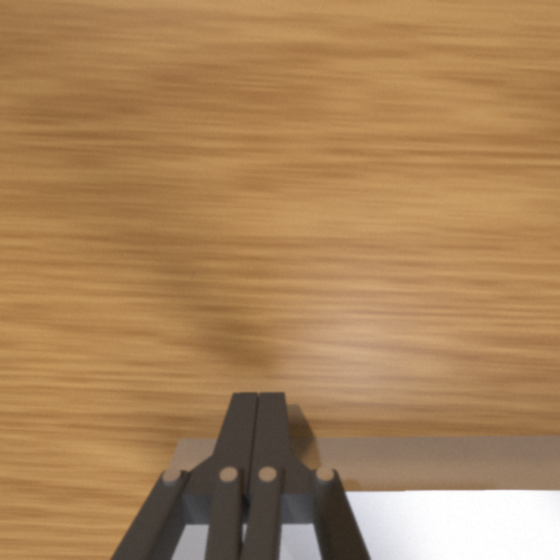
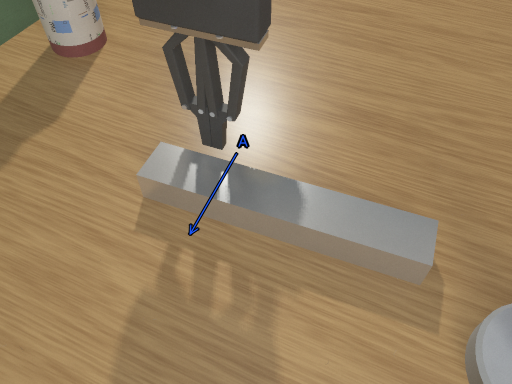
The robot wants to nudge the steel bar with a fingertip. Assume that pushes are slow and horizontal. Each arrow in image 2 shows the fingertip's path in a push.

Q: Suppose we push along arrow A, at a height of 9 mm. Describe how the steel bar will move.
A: It slides, and turns counterclockwise by about 30° (seen from above).
